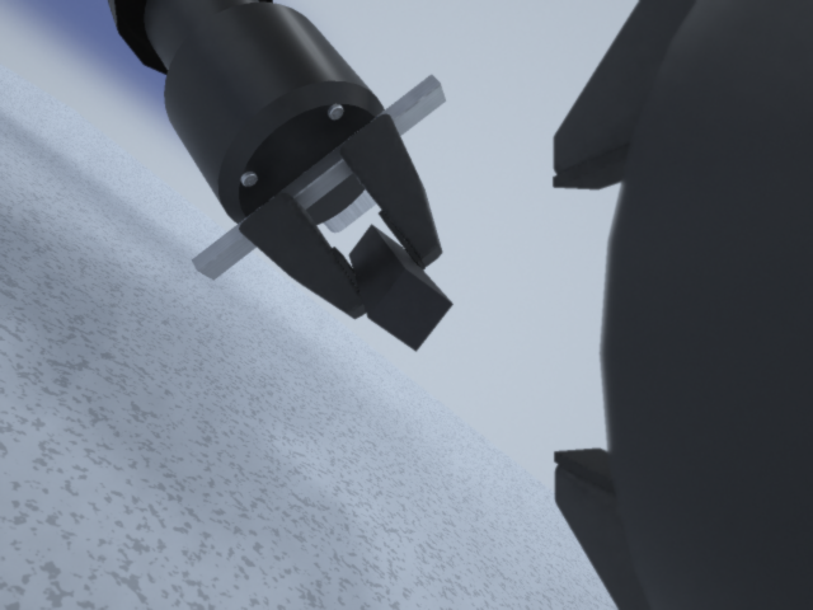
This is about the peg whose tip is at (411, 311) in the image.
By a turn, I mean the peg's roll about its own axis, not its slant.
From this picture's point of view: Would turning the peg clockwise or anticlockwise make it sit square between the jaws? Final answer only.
Clockwise
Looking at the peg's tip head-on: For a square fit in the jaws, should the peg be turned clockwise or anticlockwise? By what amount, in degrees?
Clockwise, 16 degrees
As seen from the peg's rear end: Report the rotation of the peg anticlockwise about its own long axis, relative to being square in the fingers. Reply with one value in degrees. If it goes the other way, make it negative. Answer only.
-16
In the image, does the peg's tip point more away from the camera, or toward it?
Toward
